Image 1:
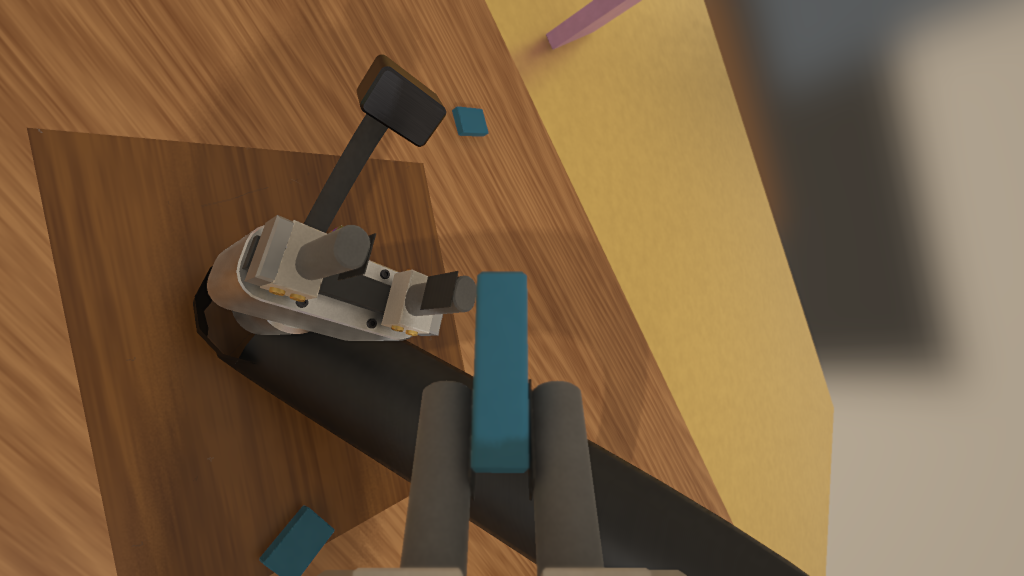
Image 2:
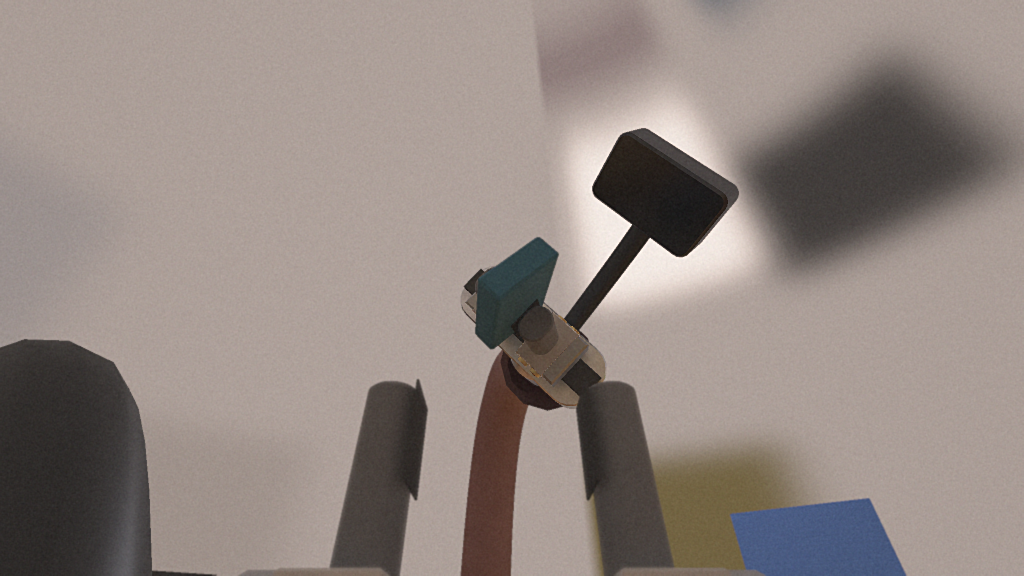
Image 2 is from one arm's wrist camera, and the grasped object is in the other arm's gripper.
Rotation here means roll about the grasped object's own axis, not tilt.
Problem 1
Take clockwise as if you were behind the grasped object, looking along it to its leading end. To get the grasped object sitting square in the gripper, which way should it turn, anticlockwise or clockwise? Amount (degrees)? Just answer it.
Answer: 1.9° clockwise
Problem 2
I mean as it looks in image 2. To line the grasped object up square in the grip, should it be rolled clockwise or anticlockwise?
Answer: Anticlockwise
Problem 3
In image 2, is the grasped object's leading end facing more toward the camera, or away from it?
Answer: Toward
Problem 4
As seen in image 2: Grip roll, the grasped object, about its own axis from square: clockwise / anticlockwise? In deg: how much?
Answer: 1.9° clockwise
